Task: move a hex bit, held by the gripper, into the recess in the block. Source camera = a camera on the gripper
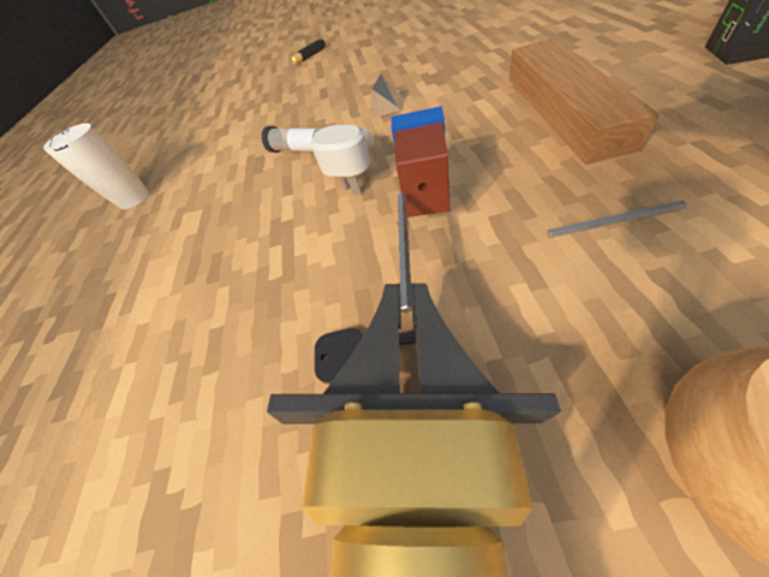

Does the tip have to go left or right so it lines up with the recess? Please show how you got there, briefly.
Tip at (401, 196), recess at (422, 187)
Gap along the axis ≈ 4.0 mm
Pushed straight in, it lands at (401, 191)
Its miss has a component of 21.6 px left
Scale that way ≈ 1.94 px/mm
Offset = 21.6 / 1.94 = 11.1 mm
Answer: Right

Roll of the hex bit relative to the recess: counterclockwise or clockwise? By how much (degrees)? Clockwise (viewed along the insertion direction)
Unclear from this view: somewhere between 21° clockwise and 12° counterclockwise. I'd look again from closer, or from another side.

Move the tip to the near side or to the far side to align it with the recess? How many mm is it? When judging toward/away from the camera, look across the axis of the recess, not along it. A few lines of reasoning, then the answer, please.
Tip at (401, 196), recess at (422, 187)
Gap along the axis ≈ 4.0 mm
Pushed straight in, it lands at (401, 191)
Its miss has a component of 1.7 px to the far side
Scale that way ≈ 1.61 px/mm
Offset = 1.7 / 1.61 = 1.1 mm
Answer: Near side, 1.1 mm
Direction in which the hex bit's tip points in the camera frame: [0.00, -0.82, 0.57]
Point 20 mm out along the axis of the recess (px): (425, 213)
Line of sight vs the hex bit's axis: 38°
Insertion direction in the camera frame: [0.00, -0.82, 0.57]
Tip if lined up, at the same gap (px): (423, 192)
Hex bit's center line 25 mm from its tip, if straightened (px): (403, 230)
